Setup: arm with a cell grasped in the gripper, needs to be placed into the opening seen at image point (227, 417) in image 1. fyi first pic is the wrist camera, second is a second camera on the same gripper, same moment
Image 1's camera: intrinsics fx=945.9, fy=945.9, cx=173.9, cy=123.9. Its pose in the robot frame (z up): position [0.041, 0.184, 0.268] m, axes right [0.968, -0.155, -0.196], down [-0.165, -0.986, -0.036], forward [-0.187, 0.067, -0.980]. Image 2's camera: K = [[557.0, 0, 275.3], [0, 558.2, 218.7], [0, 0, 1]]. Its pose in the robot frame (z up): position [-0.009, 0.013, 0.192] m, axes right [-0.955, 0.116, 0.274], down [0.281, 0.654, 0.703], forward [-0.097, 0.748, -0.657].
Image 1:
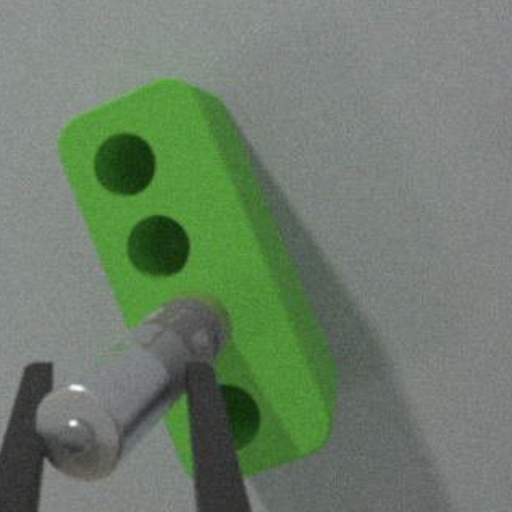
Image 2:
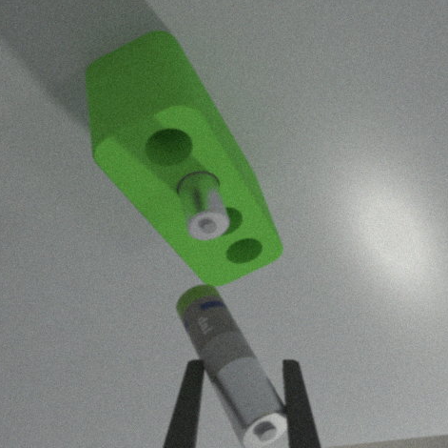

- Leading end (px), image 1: x=197, y=324
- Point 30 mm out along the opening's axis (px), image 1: x=206, y=457
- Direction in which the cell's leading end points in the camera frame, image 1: [0.37, -0.12, 0.92]
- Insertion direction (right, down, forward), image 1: [0.20, 0.04, 0.98]
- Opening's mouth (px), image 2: x=169, y=147
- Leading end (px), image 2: x=197, y=301
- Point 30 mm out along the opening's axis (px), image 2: x=184, y=211
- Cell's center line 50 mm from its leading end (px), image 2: x=266, y=431
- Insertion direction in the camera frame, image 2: [-0.27, -0.70, 0.66]
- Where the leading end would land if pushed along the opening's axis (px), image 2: x=176, y=209
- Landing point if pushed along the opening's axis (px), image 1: x=227, y=293

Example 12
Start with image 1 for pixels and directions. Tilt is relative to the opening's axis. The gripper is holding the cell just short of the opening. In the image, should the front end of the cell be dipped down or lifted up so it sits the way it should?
down

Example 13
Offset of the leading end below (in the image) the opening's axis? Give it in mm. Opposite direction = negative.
-28.8

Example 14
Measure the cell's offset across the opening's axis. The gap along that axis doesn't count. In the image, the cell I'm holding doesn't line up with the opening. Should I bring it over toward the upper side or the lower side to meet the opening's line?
lower

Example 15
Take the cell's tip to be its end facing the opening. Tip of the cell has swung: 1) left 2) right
2

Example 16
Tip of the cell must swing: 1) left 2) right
1
